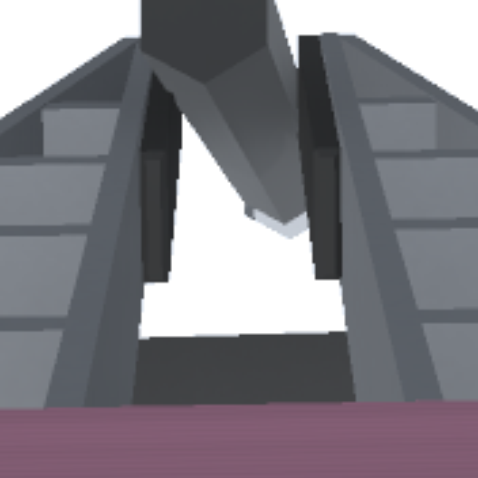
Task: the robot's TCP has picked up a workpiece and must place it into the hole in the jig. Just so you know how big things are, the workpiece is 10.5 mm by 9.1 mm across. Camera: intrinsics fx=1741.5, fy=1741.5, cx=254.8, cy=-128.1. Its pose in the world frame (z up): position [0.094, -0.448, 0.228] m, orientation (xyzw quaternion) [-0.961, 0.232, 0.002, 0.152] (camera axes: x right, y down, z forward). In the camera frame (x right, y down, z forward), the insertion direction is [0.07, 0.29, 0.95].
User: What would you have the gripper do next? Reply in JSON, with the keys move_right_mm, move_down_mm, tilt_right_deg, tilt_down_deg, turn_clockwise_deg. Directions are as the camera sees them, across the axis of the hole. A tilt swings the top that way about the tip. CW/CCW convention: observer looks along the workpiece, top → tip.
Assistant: {"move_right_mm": 0.0, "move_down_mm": -0.2, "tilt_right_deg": 1, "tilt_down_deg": 2, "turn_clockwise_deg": 0}
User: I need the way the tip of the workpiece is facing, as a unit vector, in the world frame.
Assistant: [0.00, -0.04, -1.00]
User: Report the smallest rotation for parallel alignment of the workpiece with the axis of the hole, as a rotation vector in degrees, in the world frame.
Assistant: [2, 0, 0]
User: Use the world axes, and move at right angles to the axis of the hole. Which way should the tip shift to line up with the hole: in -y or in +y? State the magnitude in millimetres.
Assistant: 0 mm
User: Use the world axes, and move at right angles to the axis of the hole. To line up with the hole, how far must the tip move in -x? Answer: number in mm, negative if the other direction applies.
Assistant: 0
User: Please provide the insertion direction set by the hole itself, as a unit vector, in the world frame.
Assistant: [0.00, 0.00, -1.00]
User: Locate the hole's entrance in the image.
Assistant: [288, 187]
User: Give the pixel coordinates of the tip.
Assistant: [283, 177]
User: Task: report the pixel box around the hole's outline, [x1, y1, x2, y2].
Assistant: [243, 138, 334, 237]
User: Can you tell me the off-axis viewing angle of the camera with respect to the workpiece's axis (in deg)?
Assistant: 10°
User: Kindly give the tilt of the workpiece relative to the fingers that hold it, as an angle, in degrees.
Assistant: 29°
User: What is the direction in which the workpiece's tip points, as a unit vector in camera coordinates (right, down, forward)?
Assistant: [0.09, 0.32, 0.94]
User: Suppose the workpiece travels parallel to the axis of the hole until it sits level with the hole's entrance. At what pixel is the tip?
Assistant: [289, 188]
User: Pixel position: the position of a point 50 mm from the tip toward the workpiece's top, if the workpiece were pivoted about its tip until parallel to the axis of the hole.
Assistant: [247, 101]
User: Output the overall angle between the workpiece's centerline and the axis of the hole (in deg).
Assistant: 2°
